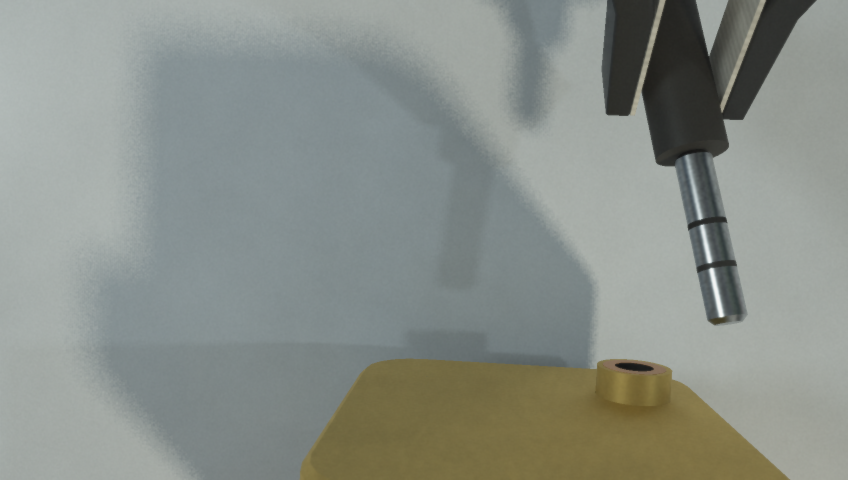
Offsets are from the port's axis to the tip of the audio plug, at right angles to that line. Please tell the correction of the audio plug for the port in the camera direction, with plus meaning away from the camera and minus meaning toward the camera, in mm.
+7.8 mm
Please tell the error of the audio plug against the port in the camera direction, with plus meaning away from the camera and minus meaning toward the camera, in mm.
-7.8 mm
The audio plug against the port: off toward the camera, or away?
toward the camera
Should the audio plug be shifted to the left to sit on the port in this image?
Yes
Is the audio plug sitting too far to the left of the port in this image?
No
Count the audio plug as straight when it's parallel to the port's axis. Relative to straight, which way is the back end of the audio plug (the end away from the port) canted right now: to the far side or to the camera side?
Far side
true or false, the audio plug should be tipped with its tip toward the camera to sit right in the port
false
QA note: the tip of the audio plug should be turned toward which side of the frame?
Left
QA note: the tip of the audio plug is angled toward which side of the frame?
Right
